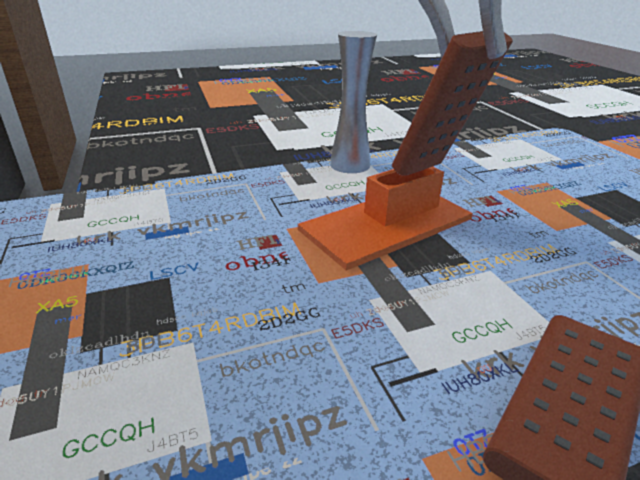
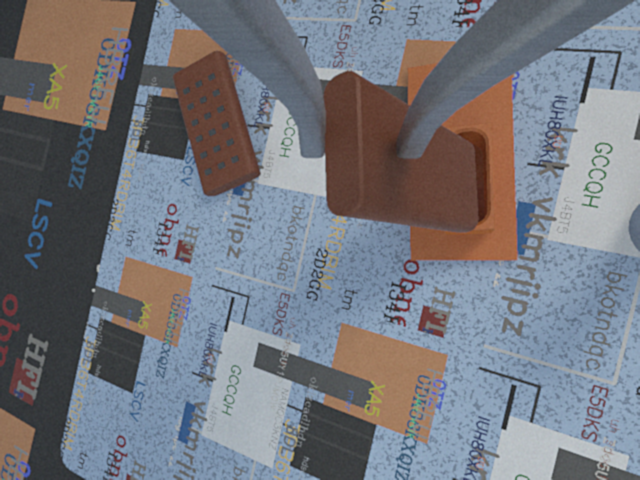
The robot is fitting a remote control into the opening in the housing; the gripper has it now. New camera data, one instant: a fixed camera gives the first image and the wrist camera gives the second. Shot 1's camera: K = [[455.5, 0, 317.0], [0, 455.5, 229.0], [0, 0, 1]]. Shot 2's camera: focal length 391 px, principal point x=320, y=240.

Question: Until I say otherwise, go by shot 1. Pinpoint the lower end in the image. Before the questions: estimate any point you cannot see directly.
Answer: x=417, y=163
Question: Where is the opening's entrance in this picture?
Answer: x=406, y=174
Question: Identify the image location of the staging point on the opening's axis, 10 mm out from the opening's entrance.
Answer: x=408, y=160
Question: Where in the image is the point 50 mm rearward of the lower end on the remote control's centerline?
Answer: x=450, y=101
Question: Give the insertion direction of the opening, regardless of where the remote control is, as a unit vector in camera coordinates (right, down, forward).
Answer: [-0.01, 0.85, 0.53]
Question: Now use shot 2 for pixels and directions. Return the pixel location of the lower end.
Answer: x=461, y=187
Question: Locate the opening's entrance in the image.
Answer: x=468, y=176
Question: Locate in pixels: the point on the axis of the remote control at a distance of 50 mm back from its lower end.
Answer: x=408, y=167
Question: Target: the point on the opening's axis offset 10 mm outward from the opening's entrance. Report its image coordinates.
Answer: x=468, y=172
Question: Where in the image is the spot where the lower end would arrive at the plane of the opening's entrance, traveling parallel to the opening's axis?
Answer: x=461, y=189
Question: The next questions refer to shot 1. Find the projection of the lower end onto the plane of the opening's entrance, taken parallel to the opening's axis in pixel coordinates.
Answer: x=415, y=173
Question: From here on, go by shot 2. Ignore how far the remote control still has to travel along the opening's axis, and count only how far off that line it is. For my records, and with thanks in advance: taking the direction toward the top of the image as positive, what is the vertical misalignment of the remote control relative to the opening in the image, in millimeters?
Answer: -6.0 mm
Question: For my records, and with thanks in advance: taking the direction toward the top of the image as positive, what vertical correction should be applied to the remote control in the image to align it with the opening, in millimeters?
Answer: +6.0 mm
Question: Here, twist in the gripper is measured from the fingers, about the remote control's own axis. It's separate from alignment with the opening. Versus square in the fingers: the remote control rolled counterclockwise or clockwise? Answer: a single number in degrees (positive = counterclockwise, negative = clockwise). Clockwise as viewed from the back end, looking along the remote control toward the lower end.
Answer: 2
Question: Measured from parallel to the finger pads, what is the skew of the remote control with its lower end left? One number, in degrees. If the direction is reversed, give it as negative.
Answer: -41
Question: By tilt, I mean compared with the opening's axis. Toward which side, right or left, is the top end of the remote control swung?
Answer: left
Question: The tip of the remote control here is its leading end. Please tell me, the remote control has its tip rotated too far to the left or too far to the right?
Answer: Too far to the right.
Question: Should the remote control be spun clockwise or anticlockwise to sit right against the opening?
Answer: clockwise
